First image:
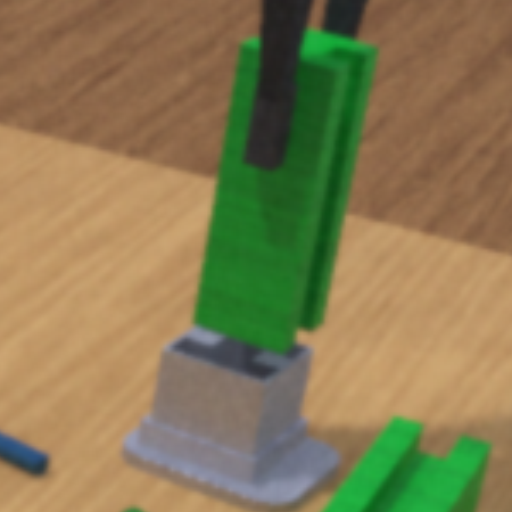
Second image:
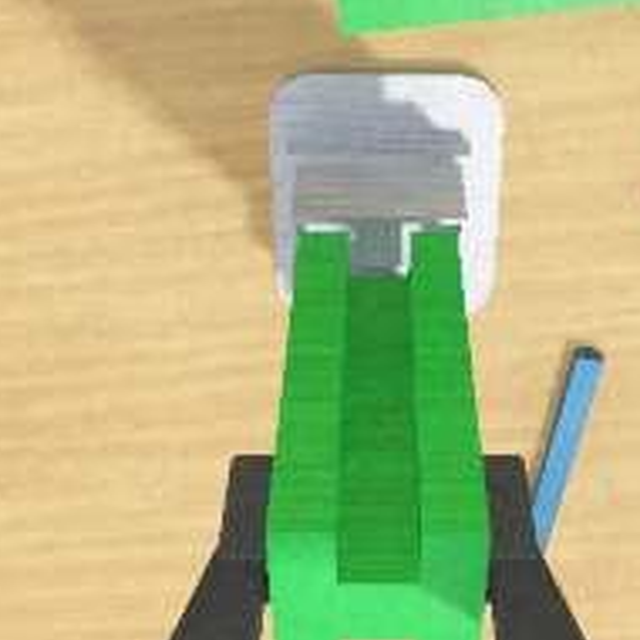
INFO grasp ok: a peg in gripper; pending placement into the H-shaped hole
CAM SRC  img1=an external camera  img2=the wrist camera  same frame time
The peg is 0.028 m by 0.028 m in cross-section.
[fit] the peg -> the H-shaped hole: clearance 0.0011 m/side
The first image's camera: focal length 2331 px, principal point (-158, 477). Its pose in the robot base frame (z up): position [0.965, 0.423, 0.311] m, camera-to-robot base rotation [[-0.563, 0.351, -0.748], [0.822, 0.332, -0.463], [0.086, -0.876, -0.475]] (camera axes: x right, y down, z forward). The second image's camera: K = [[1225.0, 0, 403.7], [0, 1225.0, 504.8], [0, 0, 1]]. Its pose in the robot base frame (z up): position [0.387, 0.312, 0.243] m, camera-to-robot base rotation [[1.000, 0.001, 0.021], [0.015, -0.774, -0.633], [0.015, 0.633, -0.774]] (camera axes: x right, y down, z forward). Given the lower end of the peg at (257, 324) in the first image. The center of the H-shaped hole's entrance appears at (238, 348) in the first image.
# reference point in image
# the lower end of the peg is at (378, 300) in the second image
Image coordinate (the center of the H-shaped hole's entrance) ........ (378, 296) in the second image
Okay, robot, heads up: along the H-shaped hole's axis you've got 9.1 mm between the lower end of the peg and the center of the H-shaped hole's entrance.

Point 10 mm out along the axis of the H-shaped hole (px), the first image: (244, 316)
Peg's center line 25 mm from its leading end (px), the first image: (273, 242)
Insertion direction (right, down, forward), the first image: [-0.09, 0.88, 0.48]
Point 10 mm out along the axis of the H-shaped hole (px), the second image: (378, 323)
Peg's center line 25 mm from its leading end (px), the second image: (378, 375)
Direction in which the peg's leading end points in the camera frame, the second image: [-0.02, -0.63, 0.77]
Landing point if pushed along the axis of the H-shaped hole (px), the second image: (378, 276)
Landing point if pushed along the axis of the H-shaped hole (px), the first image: (252, 352)
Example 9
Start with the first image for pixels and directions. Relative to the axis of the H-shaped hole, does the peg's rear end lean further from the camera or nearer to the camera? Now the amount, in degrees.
0.0 degrees
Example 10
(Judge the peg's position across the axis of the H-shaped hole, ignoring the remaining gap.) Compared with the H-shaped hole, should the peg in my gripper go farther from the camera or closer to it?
It should go farther from the camera.
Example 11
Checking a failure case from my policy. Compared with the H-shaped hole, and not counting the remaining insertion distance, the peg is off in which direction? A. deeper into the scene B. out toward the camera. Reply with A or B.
B
